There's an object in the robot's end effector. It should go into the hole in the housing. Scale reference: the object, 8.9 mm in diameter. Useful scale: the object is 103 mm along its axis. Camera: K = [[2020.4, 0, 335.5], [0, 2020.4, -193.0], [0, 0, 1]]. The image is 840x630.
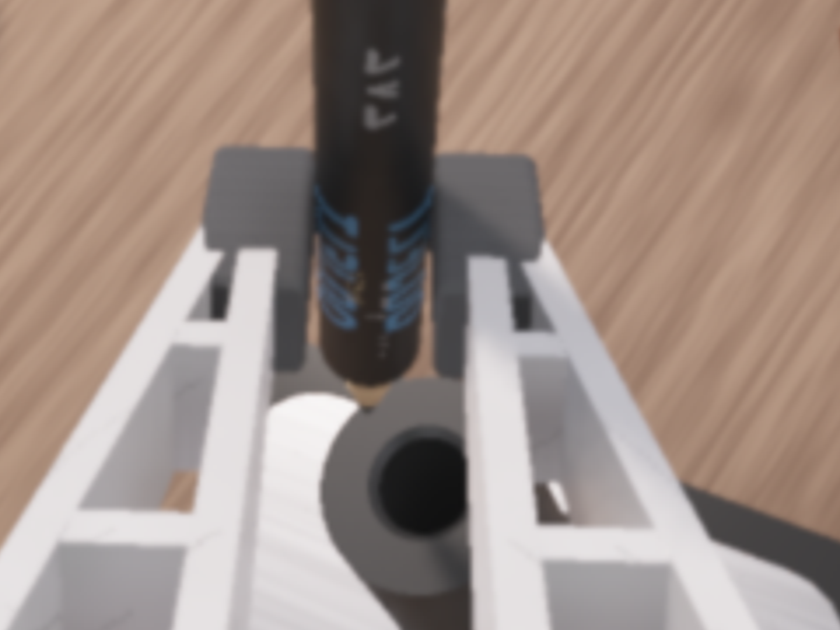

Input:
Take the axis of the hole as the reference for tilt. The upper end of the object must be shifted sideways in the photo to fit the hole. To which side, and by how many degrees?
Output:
Left, 14.9°
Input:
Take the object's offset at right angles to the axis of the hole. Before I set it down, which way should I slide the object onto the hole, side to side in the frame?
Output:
Right
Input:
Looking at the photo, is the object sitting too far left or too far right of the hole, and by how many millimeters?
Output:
Too far left, 2.9 mm
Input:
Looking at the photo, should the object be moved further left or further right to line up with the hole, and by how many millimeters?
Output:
Further right, 2.9 mm
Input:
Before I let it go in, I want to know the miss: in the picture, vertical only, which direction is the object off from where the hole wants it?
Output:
Up
